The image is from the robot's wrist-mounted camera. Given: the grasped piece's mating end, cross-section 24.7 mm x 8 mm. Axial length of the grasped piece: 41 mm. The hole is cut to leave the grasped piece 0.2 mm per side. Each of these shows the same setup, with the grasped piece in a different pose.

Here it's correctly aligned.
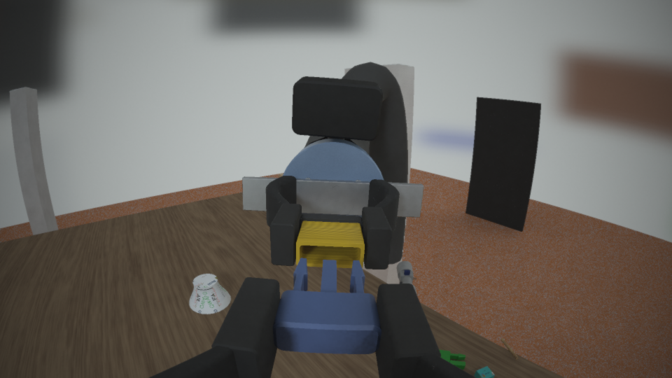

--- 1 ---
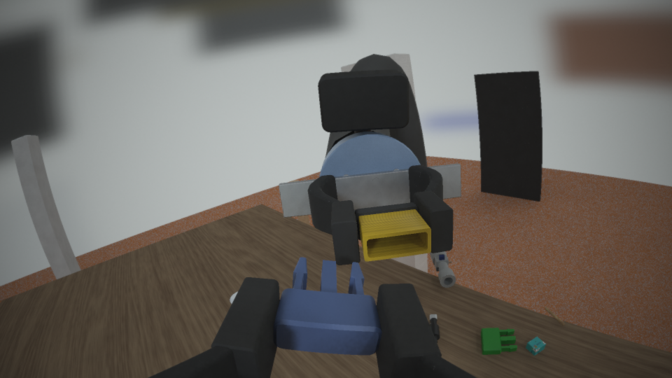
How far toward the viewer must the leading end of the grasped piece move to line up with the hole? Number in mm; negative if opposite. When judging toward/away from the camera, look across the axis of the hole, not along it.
0.2
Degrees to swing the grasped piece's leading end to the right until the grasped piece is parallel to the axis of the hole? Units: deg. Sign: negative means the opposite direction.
1
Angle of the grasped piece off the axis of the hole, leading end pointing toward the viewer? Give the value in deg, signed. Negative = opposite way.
0
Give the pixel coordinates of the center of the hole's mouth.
x=398, y=245

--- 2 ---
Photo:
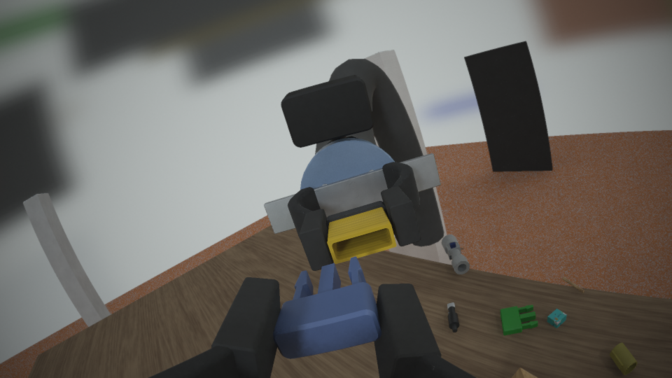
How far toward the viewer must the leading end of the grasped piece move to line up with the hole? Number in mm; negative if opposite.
4.2
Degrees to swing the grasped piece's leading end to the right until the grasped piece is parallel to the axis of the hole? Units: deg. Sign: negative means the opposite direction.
-1
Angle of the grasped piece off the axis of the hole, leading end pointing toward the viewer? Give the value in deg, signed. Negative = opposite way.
-3
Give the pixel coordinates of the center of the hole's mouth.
x=362, y=244

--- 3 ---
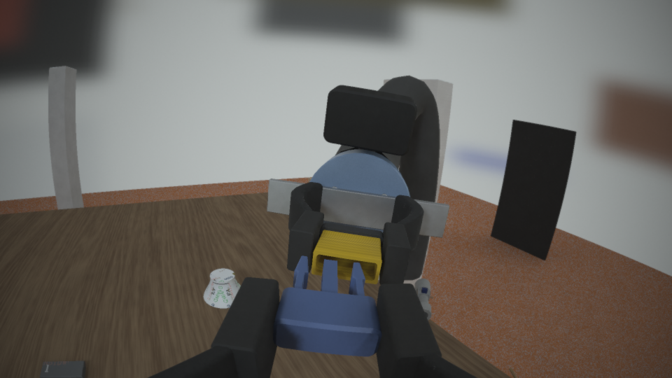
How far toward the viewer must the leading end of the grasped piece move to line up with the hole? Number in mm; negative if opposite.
-2.9
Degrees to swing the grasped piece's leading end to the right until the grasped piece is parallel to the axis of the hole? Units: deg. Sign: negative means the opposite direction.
7
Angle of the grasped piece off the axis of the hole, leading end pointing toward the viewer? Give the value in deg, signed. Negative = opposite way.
0
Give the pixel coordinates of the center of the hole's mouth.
x=345, y=267

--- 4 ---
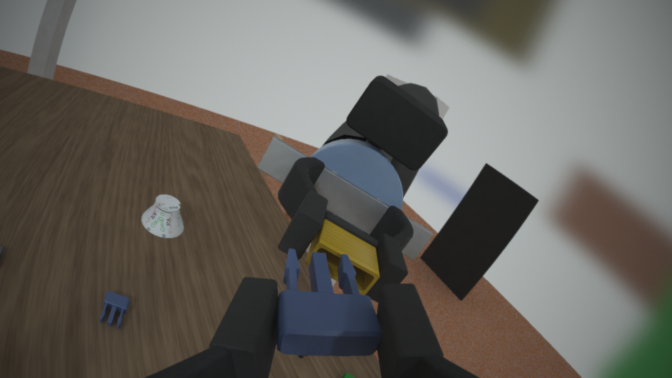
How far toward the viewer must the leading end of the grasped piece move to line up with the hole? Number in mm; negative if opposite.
-4.6
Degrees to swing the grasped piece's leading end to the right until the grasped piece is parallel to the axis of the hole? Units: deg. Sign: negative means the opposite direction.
12
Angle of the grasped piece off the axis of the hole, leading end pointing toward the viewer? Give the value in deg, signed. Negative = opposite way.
6
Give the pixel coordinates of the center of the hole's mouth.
x=342, y=270

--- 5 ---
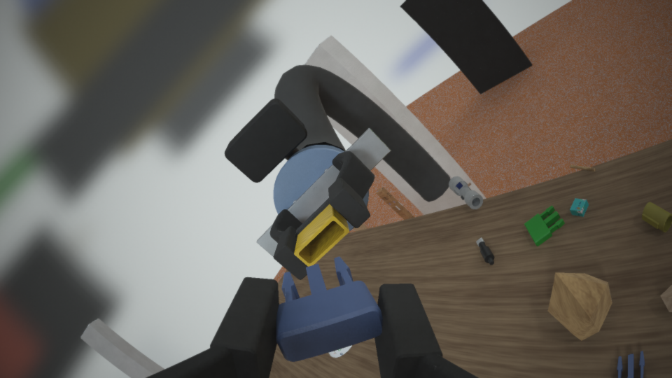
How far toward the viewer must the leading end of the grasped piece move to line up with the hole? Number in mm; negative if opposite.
-1.6
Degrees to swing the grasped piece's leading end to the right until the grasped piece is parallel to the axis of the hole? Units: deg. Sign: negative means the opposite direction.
7
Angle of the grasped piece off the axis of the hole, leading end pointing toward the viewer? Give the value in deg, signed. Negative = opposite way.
-4
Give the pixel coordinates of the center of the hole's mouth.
x=321, y=242

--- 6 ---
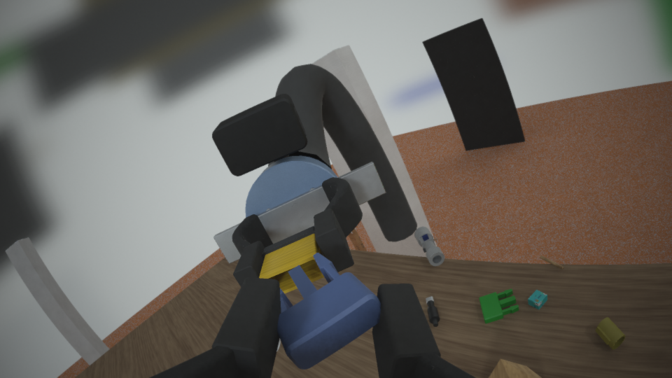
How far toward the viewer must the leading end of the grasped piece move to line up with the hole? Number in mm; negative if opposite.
-8.3
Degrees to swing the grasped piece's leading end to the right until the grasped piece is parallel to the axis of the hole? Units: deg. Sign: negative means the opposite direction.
16
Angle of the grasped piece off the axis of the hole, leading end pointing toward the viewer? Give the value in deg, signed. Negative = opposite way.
-6
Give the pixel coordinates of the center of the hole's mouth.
x=292, y=277

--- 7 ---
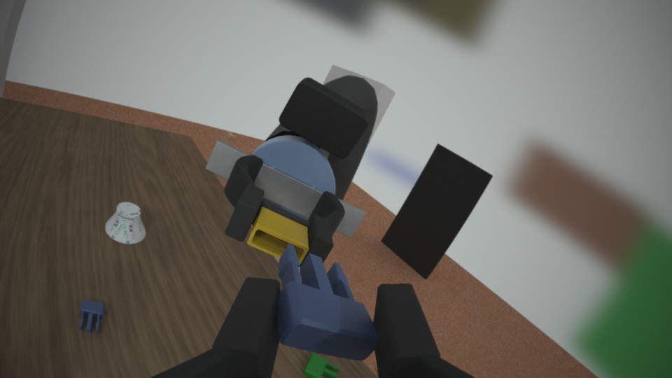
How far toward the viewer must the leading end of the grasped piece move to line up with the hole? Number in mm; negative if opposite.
-10.5
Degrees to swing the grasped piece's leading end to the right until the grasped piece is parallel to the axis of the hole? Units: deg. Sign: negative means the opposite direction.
7
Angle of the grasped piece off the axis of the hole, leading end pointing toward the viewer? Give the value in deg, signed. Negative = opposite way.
3
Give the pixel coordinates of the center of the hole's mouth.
x=277, y=246
